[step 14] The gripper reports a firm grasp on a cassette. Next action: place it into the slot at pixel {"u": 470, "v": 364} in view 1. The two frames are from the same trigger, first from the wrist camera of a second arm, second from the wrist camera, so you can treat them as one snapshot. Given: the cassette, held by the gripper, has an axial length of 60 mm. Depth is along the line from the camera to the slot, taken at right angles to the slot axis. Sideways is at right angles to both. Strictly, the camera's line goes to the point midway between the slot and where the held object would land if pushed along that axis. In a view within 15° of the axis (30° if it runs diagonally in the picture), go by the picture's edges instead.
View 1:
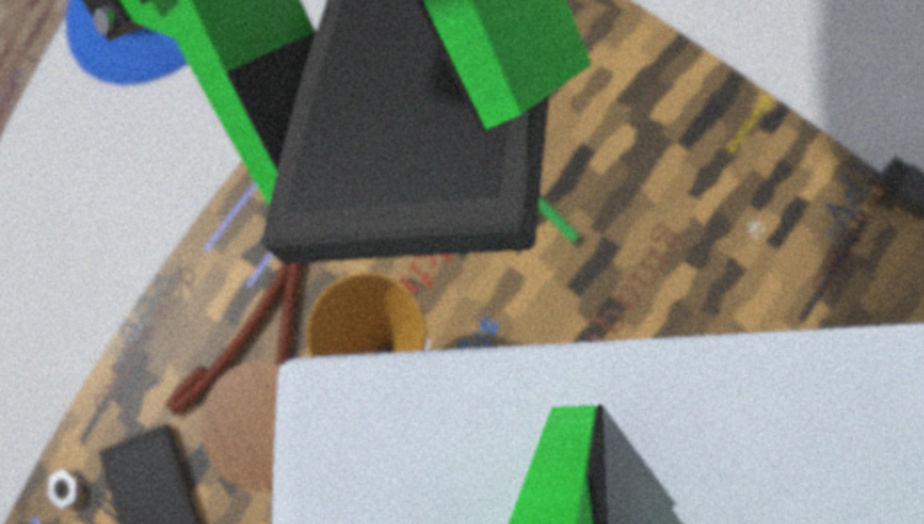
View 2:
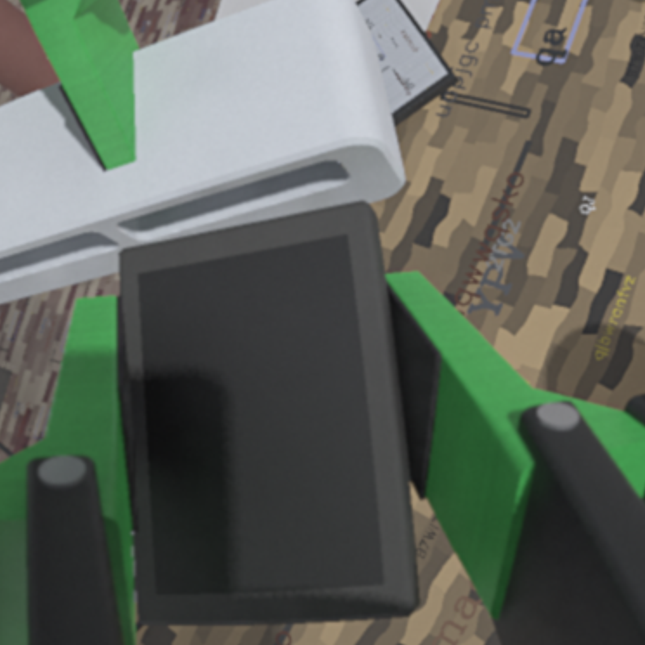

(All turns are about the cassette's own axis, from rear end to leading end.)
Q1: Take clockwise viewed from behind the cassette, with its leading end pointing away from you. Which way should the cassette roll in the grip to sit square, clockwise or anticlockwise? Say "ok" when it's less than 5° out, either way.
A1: clockwise
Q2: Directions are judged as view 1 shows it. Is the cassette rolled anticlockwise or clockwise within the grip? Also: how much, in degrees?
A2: 25° clockwise
